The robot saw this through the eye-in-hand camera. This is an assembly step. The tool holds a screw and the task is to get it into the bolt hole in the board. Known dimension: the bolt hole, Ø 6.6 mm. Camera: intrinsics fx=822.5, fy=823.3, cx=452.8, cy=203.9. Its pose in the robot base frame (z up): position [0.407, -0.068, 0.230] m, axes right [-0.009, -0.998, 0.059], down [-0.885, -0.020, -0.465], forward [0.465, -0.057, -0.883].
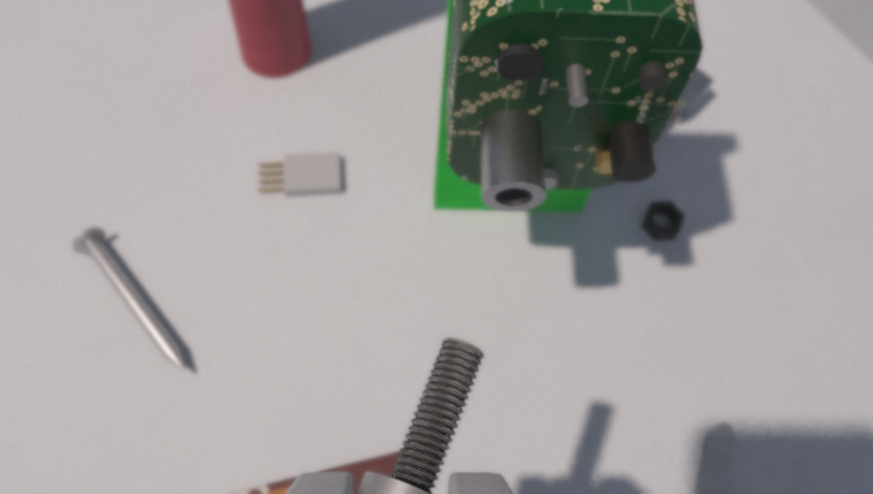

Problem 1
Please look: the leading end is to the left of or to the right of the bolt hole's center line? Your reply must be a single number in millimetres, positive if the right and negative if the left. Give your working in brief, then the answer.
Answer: Leading end at x=463, y=347, bolt hole at x=513, y=197
Gap along the axis ≈ 33.7 mm
Pushed straight in, it lands at x=460, y=129
Its miss has a component of 50.6 px to the left
Scale that way ≈ 6.2 px/mm
Offset = 50.6 / 6.2 = 8.2 mm
Answer: -8.2
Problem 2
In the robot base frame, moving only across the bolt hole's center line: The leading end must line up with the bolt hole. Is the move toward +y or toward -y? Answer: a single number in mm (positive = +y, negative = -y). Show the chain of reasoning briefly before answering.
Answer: Move to the right ≈ 8.2 mm, along [0.00, -0.99, 0.11]
Move further from the camera ≈ 22.1 mm, along [0.00, -0.11, -0.99]
y: 8.2 × -0.99 + 22.1 × -0.11 = -10.5 mm
Answer: -10.5
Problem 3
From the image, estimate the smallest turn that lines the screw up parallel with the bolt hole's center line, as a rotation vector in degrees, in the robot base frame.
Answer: [0, 2, 21]
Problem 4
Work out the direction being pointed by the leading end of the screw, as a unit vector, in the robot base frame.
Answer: [0.93, -0.36, 0.03]
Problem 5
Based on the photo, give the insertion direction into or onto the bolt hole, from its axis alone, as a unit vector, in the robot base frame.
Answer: [1.00, 0.00, 0.00]
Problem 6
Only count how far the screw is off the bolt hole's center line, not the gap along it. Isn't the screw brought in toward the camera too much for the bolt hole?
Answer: Yes
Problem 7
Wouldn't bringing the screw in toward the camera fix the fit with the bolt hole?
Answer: No
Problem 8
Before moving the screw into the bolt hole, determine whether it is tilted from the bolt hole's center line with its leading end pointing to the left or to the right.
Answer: right
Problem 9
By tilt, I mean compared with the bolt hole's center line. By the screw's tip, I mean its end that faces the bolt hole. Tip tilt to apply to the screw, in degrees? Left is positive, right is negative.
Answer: +21°
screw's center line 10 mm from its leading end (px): x=436, y=419
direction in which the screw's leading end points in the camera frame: [0.35, -0.83, 0.43]
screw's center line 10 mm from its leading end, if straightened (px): x=465, y=424
